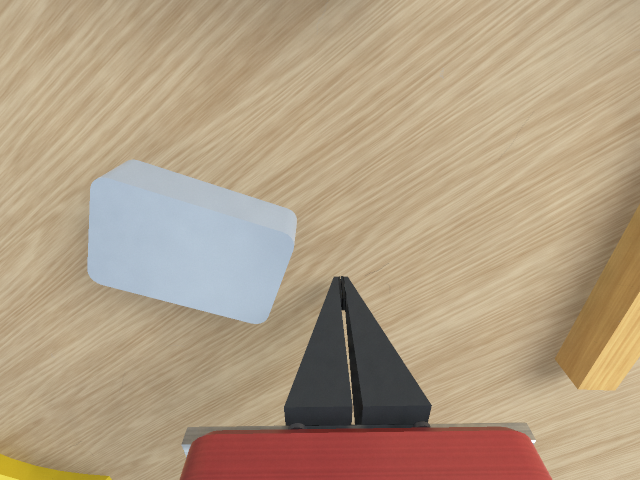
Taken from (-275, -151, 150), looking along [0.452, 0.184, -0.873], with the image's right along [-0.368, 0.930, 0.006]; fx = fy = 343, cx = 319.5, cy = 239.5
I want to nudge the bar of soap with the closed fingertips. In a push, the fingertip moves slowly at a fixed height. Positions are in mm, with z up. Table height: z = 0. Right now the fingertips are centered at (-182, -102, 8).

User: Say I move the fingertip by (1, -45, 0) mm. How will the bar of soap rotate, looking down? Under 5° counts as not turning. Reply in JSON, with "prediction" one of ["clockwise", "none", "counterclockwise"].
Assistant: {"prediction": "none"}

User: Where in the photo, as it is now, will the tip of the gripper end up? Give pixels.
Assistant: (254, 256)

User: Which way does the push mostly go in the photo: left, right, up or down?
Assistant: left

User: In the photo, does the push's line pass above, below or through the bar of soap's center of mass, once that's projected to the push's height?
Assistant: Through it
